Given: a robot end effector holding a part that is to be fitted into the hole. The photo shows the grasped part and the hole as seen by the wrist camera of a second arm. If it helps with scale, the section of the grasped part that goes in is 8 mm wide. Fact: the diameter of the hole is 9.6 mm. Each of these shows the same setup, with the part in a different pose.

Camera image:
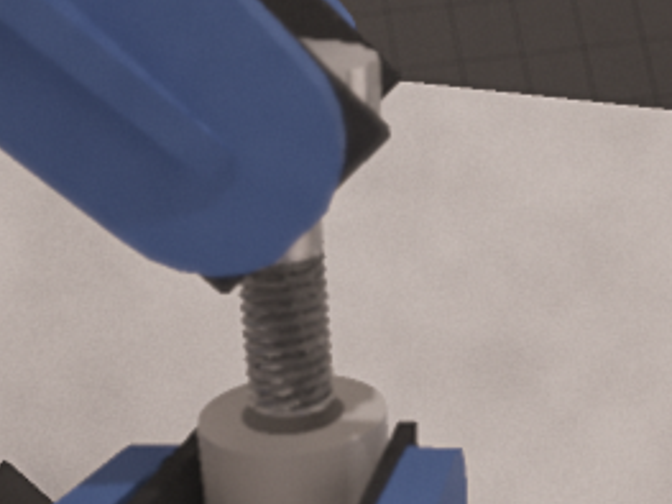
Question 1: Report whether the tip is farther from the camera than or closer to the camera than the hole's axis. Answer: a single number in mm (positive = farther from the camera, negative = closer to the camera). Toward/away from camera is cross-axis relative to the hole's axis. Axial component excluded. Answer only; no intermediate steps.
0.0

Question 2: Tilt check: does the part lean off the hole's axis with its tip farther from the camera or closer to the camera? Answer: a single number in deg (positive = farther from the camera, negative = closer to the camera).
0

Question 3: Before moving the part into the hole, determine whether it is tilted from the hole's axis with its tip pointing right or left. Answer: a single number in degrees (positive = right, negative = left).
0

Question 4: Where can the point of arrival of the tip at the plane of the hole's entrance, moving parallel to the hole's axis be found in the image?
[293, 411]

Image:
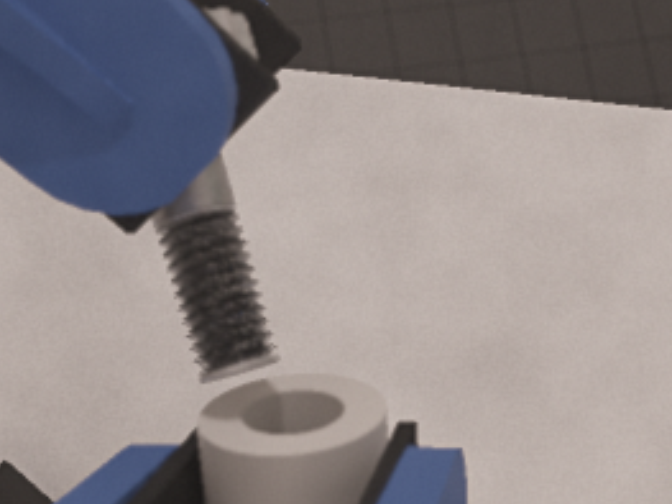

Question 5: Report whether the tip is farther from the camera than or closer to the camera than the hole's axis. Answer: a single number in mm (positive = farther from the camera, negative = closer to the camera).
1.7

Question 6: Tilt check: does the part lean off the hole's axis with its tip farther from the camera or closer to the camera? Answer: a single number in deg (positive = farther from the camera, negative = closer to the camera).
-26

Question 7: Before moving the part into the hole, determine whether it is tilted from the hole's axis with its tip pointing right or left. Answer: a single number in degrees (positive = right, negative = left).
11

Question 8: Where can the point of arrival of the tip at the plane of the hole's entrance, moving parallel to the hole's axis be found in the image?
[244, 409]

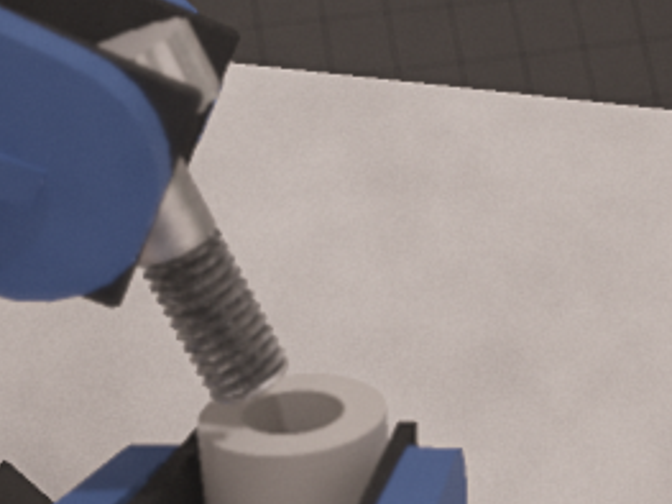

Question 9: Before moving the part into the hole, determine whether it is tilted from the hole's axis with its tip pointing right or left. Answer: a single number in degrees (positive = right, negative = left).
21

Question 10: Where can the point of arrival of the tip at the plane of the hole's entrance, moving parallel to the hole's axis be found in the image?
[254, 413]

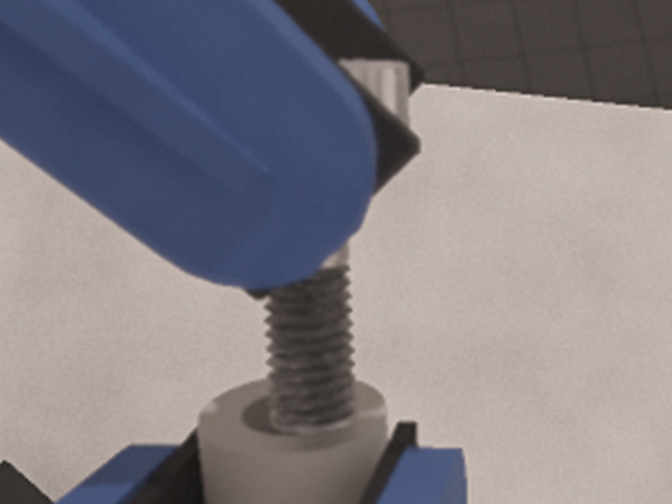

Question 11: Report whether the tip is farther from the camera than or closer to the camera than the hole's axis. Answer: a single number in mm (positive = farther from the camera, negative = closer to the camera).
-3.6

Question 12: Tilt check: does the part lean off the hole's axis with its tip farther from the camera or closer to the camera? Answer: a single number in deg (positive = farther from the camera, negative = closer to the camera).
-8

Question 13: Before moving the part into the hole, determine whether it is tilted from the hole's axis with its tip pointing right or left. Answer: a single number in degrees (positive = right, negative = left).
-1

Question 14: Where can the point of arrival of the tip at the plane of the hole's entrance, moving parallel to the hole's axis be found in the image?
[314, 427]
